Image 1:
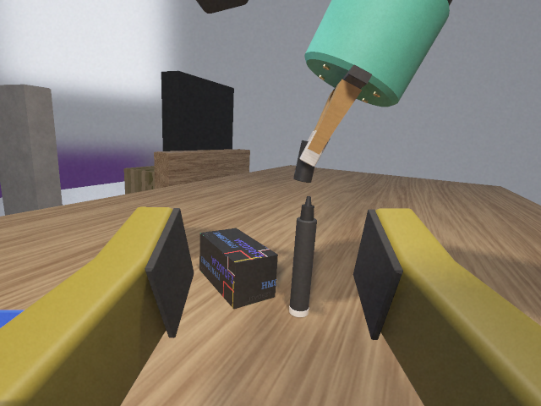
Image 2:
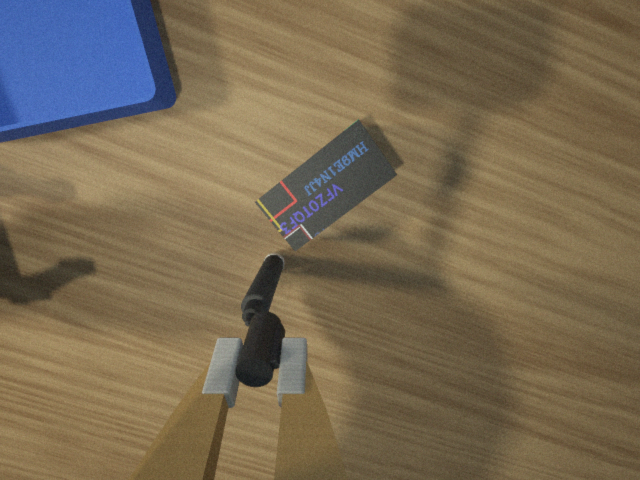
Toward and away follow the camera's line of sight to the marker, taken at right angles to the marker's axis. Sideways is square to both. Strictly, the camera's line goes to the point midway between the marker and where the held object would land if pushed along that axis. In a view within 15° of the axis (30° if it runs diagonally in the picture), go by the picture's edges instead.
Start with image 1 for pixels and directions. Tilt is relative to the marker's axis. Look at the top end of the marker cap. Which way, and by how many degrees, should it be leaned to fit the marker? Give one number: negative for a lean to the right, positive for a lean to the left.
+8°

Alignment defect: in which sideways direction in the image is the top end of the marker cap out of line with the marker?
Right

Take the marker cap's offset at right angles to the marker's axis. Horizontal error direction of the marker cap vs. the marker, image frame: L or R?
L

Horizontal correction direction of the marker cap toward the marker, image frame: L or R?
R

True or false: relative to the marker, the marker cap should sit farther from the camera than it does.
False

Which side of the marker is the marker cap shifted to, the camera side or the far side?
The far side, 10 mm.

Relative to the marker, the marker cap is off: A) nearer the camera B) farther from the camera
B
